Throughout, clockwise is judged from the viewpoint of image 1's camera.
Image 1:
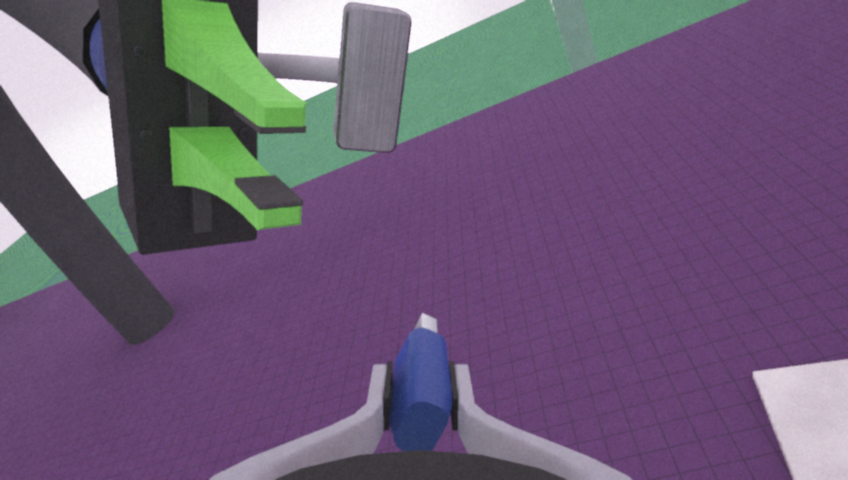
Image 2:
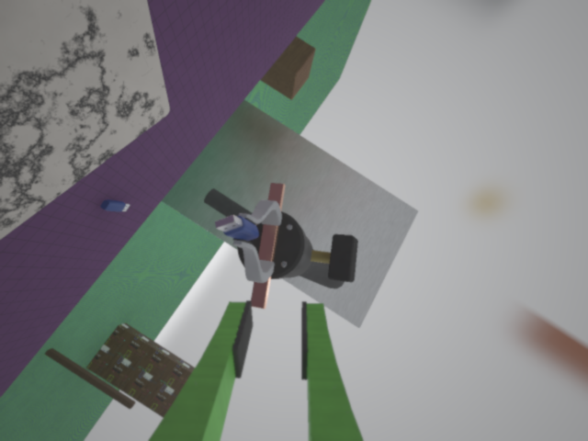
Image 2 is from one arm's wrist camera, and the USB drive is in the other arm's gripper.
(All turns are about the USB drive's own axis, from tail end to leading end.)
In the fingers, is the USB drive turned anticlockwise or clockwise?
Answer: clockwise
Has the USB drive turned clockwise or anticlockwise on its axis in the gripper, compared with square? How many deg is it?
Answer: clockwise, 26°
